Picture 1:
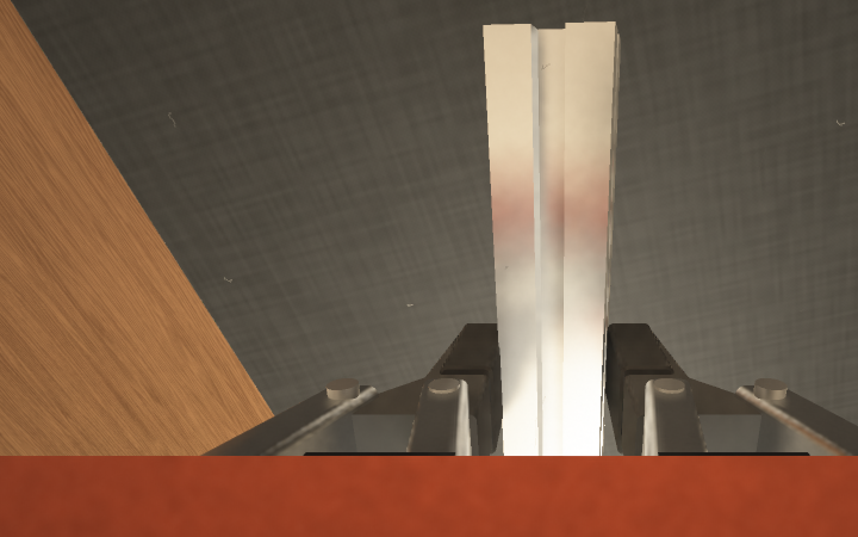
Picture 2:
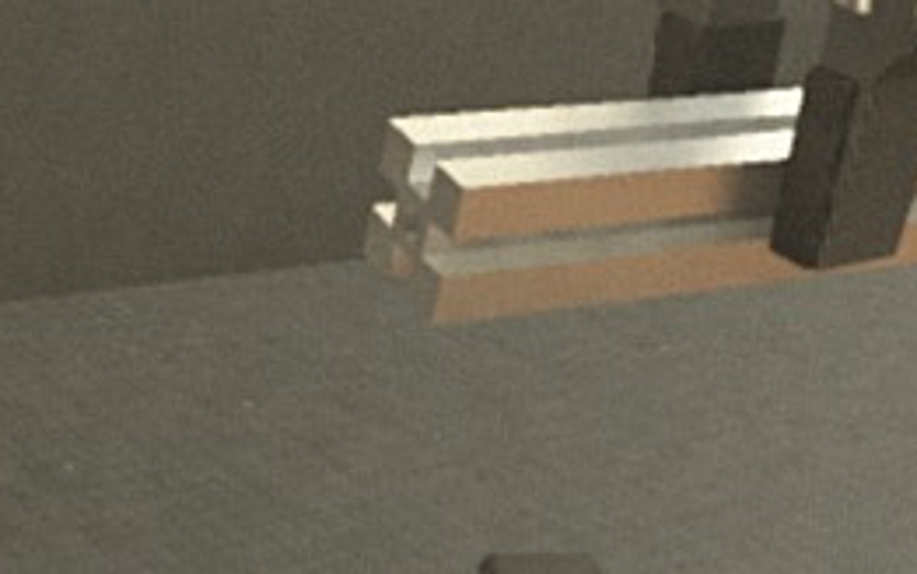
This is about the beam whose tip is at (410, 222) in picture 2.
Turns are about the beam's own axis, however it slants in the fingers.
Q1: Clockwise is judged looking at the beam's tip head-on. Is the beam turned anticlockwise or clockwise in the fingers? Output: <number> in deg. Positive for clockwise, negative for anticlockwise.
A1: 9
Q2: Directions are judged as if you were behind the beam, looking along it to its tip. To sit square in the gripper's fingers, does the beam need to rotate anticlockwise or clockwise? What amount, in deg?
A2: Clockwise, 9°
